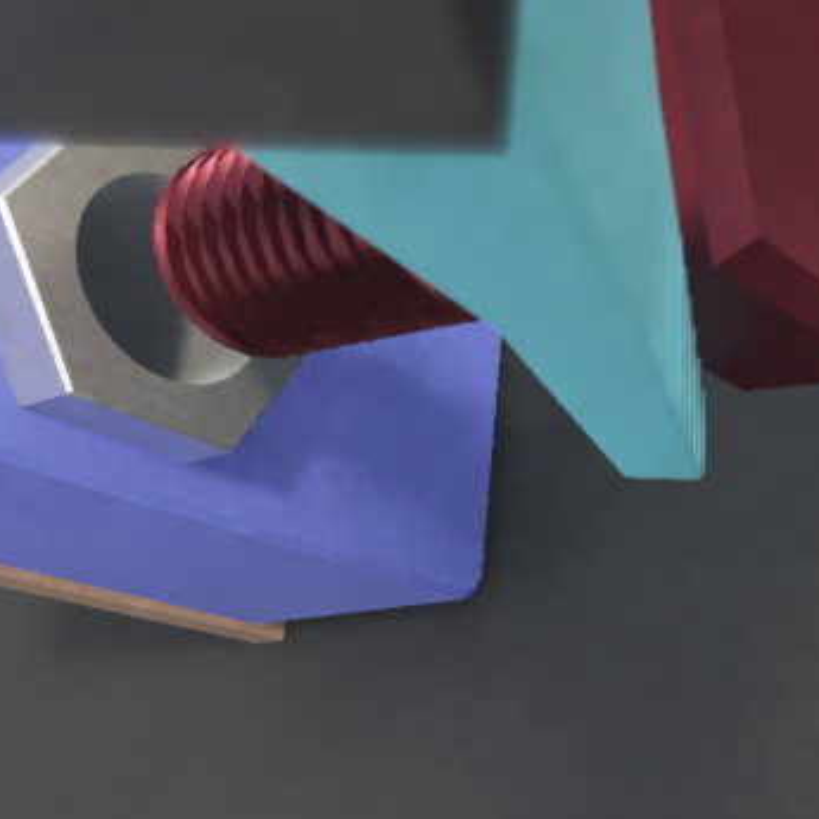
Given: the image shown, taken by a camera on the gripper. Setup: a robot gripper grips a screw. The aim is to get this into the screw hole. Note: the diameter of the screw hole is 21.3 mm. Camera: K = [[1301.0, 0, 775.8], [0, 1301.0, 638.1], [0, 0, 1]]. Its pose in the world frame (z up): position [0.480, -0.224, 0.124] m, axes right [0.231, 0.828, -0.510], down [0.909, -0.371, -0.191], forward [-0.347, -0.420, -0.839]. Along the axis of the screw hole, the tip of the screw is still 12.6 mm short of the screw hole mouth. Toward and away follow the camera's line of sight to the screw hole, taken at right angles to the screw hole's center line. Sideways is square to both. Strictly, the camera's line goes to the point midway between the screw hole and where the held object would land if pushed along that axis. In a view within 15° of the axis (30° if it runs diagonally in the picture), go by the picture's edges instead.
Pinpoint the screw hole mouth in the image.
[176, 279]

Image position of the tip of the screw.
[248, 255]

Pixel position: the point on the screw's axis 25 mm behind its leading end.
[406, 211]

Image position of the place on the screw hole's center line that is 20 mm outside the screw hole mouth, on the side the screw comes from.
[309, 234]

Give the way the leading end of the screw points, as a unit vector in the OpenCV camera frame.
[-0.78, -0.04, 0.62]

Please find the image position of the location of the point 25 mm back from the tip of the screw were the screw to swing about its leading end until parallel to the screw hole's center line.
[437, 191]

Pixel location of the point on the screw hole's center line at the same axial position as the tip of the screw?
[258, 252]

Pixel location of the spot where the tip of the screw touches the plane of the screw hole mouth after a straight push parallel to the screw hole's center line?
[167, 283]

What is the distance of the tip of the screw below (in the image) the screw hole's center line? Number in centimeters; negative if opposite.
0.00

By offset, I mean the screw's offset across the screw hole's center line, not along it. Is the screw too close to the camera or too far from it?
Too close

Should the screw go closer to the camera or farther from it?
Farther

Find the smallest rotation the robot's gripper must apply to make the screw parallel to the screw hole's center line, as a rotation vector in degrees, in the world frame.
[-6, 2, 8]

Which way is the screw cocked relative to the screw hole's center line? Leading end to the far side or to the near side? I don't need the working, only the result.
Far side

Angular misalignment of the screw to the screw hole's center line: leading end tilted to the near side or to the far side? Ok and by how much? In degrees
10 degrees to the far side

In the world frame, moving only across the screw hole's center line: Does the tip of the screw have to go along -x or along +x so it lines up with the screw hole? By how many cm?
0.07 cm -x

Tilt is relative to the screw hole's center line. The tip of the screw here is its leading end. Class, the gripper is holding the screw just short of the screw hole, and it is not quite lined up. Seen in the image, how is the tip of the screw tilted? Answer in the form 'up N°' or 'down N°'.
up 2°

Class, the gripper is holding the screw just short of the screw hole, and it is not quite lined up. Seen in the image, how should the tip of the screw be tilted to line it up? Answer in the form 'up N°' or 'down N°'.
down 2°
